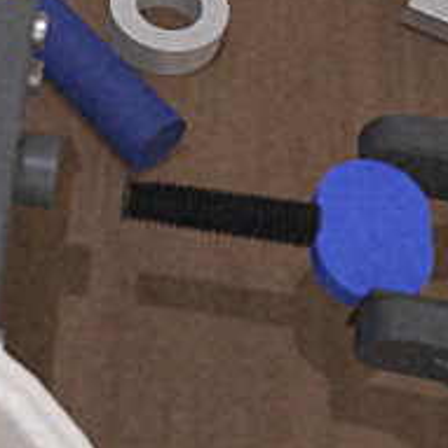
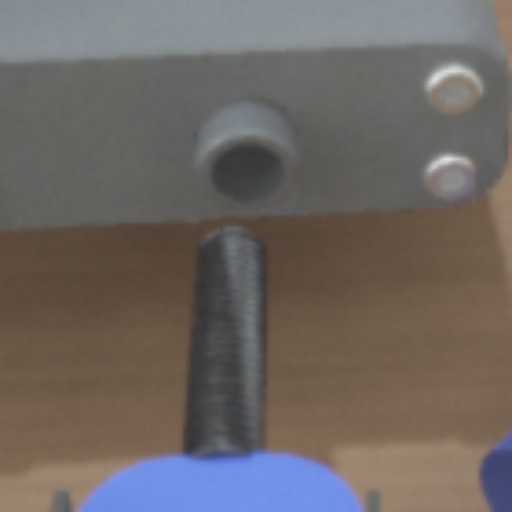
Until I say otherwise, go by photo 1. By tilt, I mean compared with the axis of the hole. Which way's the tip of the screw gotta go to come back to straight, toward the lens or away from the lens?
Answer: Toward
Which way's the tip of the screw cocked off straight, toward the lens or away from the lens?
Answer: Away
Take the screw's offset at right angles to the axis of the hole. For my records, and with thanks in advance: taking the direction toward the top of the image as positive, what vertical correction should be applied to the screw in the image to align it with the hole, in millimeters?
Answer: +2.0 mm
